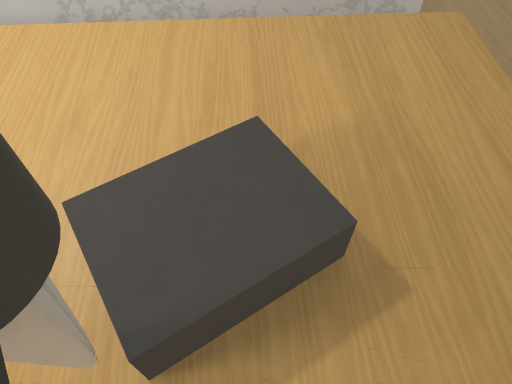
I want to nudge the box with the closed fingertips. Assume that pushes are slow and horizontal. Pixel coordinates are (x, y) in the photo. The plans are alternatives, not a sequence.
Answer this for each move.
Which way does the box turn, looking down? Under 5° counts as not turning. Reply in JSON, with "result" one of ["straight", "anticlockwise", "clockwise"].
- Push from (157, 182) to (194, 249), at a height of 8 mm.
{"result": "anticlockwise"}
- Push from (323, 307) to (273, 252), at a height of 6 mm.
{"result": "anticlockwise"}
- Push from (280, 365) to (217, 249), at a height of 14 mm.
{"result": "straight"}
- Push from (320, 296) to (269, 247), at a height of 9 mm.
{"result": "anticlockwise"}
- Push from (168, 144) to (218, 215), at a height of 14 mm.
{"result": "clockwise"}
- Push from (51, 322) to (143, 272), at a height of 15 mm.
{"result": "straight"}
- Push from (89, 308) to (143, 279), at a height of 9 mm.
{"result": "straight"}
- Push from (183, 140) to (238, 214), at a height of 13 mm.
{"result": "clockwise"}
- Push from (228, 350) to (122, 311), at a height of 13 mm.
{"result": "clockwise"}
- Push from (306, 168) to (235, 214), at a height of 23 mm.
{"result": "straight"}
